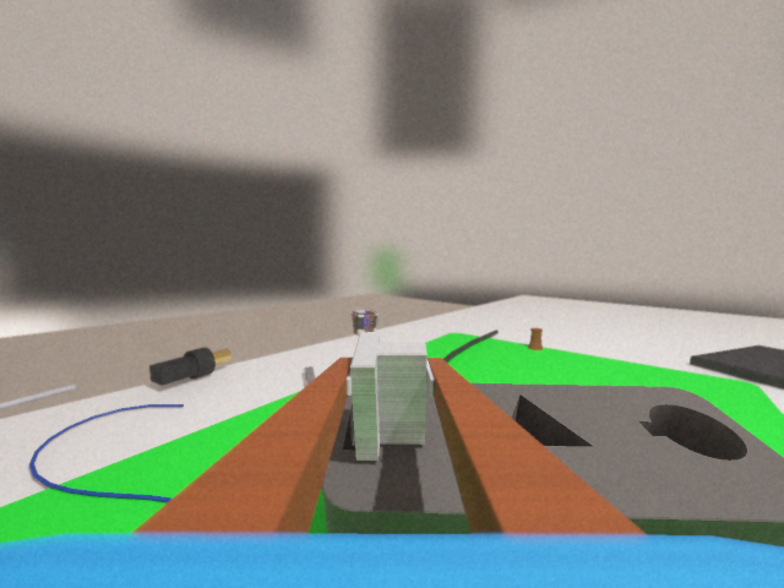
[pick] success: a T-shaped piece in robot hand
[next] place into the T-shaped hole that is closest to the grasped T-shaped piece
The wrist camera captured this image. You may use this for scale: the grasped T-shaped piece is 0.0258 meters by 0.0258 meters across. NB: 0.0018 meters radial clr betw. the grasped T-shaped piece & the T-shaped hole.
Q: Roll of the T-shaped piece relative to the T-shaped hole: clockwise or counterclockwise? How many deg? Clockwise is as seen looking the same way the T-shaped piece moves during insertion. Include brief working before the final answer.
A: Across its leading end, its midline runs from (362, 436) to (422, 436)
Matched to the T-shaped hole, that would run from (362, 436) to (422, 436)
So it's rolled about 0°
Final answer: 0°
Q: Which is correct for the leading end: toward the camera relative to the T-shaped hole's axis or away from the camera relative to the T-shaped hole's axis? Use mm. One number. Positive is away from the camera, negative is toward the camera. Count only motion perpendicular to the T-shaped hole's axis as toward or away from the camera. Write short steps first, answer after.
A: Leading end at (392, 436), T-shaped hole at (382, 423)
Gap along the axis ≈ 1.0 mm
Pushed straight in, it lands at (392, 438)
Its miss has a component of 15.5 px toward the camera
Scale that way ≈ 1.79 px/mm
Offset = 15.5 / 1.79 = 8.7 mm
Final answer: -8.7
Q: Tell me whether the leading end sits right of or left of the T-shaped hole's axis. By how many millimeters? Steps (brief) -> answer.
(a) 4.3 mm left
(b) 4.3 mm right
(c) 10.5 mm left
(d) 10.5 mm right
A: Leading end at (392, 436), T-shaped hole at (382, 423)
Gap along the axis ≈ 1.0 mm
Pushed straight in, it lands at (392, 438)
Its miss has a component of 10.2 px right
Scale that way ≈ 2.39 px/mm
Offset = 10.2 / 2.39 = 4.3 mm
Final answer: b
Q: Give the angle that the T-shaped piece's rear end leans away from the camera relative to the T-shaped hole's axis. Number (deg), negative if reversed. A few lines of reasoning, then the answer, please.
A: If it were straight, the T-shaped piece would be seen about 45° from end-on
It's seen about 47° from end-on
Its rear end leans 47 - 45 = 2° away from the camera, so its leading end points toward the camera
Final answer: 2
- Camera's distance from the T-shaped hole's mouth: 15.1 cm
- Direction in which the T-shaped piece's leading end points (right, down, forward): [0.02, 0.95, 0.33]
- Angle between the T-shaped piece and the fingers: 77°
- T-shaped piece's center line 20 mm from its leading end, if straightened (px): (392, 395)
